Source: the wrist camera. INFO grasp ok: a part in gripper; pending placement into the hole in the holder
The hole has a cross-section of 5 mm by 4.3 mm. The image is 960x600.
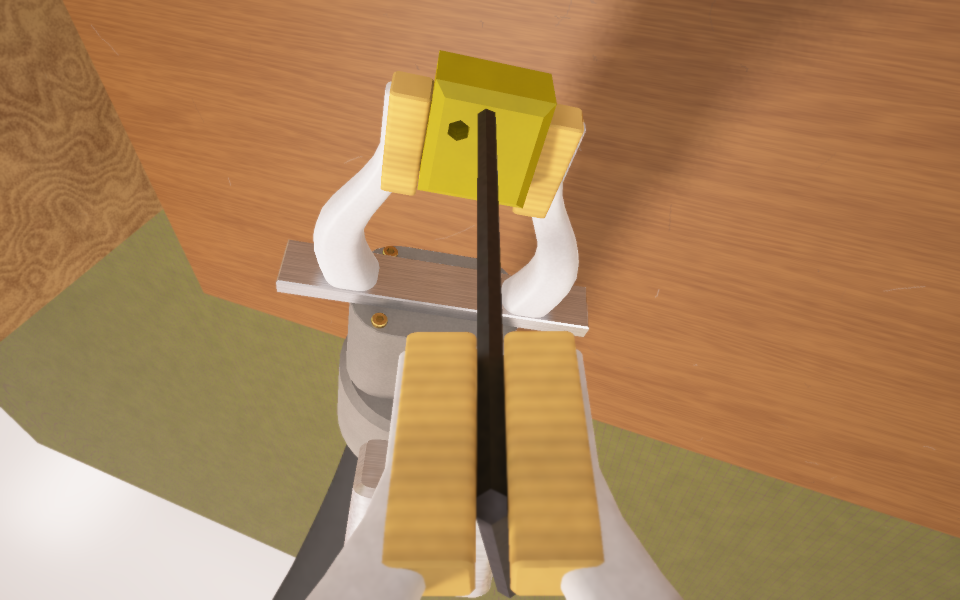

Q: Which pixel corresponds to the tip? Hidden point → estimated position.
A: [486, 116]

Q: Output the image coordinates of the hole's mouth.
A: [458, 130]

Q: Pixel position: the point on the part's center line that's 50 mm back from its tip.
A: [489, 314]

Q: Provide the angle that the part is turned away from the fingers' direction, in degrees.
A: 4.4°

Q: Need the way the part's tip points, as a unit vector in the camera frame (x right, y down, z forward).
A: [0.00, -0.76, 0.65]

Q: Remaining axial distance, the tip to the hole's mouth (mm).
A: 4 mm

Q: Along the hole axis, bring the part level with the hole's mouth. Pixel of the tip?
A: [486, 107]

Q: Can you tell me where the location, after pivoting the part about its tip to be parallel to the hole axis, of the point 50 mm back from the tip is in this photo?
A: [488, 296]

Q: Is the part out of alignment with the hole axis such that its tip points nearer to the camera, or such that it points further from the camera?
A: nearer

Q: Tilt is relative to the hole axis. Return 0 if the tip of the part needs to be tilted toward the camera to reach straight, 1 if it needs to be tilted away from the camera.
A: 1

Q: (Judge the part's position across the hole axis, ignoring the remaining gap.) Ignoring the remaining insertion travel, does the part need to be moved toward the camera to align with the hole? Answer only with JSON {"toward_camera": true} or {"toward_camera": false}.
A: {"toward_camera": false}

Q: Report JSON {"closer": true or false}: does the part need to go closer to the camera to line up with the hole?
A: {"closer": false}

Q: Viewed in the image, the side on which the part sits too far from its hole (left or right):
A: Right

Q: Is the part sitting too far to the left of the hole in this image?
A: No

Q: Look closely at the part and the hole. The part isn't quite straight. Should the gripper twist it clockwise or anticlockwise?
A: clockwise

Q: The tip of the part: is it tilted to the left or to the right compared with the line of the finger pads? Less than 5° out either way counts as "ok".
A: ok
